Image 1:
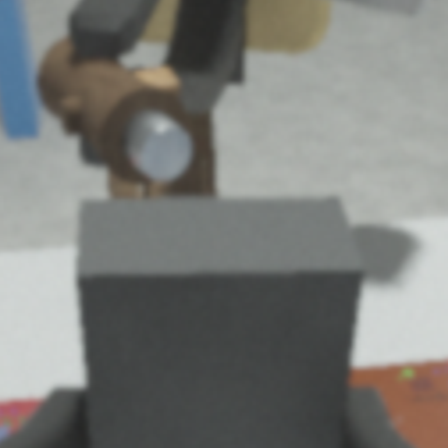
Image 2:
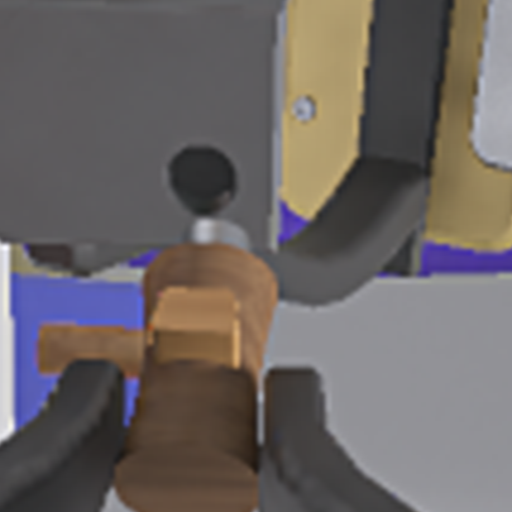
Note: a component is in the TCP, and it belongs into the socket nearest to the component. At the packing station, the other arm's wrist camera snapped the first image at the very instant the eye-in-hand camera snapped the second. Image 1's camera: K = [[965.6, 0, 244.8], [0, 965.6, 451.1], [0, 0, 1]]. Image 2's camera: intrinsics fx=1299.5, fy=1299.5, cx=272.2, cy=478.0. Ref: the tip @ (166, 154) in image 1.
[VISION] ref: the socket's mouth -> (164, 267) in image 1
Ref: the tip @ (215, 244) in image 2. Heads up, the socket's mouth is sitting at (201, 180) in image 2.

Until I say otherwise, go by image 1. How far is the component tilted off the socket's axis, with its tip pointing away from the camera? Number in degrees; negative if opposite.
-0.4
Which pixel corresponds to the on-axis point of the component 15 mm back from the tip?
(118, 113)
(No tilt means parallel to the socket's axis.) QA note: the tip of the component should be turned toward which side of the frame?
Left
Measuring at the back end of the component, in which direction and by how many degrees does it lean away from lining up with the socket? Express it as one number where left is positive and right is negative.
+24.8°
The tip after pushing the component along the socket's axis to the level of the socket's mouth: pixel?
(172, 243)
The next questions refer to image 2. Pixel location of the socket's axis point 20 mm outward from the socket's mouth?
(186, 243)
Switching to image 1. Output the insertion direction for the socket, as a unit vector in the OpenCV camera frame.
[0.09, 0.67, -0.74]
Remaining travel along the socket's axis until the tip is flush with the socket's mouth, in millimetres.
23 mm
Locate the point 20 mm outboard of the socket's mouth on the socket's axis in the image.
(159, 186)
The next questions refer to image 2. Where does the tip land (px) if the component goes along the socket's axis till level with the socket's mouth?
(228, 172)
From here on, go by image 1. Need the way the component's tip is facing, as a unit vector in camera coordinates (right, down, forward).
[0.50, 0.58, -0.65]
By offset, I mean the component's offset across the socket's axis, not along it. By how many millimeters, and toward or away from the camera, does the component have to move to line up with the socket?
3 mm away from the camera.
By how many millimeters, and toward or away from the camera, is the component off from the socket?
3 mm toward the camera.
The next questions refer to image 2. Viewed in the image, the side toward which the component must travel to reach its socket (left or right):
Left
